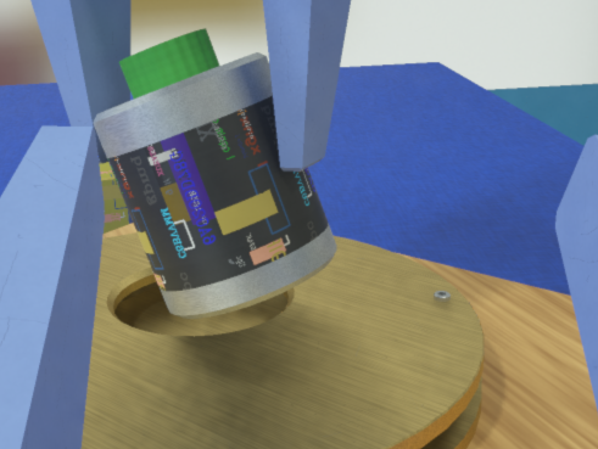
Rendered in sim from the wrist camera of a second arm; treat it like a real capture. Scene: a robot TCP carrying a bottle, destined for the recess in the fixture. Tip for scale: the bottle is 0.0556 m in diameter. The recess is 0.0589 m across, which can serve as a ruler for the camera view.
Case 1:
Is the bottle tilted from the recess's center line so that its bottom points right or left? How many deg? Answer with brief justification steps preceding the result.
Bottom at (254, 282)
50 mm back along its center line: (196, 131)
If it were straight, that would be at (248, 125)
The difference has a component of 52.7 px left
At about 3.36 px/mm, that's 52.7 / 3.36 = 15.7 mm
Its upper end leans asin(15.7 / 50) = 18° that way, so its bottom points right
=> 18° right
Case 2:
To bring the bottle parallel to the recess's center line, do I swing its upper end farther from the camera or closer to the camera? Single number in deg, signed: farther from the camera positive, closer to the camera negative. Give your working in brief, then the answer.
If it were straight, the bottle would be seen about 67° from end-on
It's seen about 77° from end-on
Its upper end leans 77 - 67 = 10° farther from the camera, so its bottom points closer to the camera
=> -10
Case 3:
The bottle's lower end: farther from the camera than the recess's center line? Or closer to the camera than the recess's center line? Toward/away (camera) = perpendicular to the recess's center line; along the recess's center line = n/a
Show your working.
Bottom at (254, 282), recess at (200, 293)
Gap along the axis ≈ 11.7 mm
Pushed straight in, it lands at (255, 316)
Its miss has a component of 25.7 px closer to the camera
Scale that way ≈ 1.29 px/mm
Offset = 25.7 / 1.29 = 19.9 mm
=> Closer
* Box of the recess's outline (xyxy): [113, 260, 288, 333]
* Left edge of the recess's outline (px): (113, 297)
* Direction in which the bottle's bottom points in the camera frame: [0.36, 0.92, 0.15]
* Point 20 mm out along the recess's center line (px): (197, 237)
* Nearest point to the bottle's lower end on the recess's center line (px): (198, 261)
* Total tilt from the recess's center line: 21°
